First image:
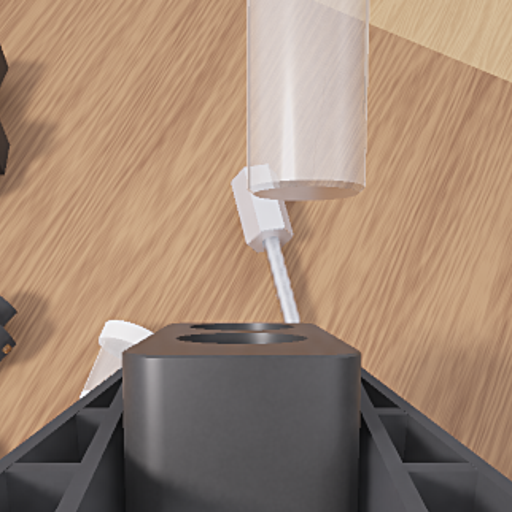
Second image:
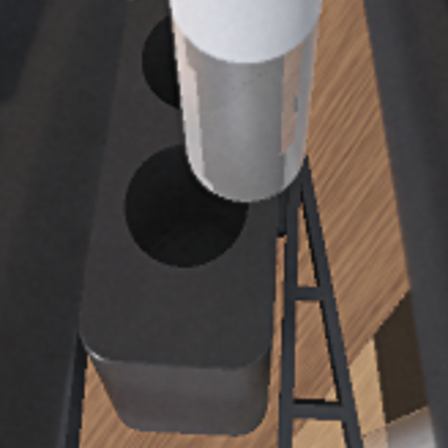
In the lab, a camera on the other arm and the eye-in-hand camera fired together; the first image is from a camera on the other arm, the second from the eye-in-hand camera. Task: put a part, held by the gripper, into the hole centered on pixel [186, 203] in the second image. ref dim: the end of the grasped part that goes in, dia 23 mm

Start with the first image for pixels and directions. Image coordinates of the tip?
[305, 194]
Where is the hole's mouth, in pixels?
[241, 337]
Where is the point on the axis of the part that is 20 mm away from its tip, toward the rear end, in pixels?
[306, 87]
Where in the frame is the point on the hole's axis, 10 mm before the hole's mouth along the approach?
[241, 287]
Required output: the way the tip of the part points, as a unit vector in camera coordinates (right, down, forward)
[0.00, 0.99, 0.14]
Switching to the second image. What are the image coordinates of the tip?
[246, 144]
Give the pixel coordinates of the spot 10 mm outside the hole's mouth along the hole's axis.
[184, 187]
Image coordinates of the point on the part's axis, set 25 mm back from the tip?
[246, 90]
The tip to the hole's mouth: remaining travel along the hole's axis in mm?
28.1 mm
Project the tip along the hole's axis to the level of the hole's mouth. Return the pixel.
[246, 194]
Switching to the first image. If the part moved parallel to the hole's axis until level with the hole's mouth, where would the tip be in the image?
[303, 336]
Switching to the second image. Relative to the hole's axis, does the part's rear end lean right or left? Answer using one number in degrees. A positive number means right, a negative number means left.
0.0
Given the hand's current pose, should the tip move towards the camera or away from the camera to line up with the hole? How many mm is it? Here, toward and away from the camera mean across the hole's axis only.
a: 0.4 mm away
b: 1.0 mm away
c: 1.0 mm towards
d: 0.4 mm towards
c
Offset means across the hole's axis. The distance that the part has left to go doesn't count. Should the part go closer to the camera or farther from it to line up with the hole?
Closer
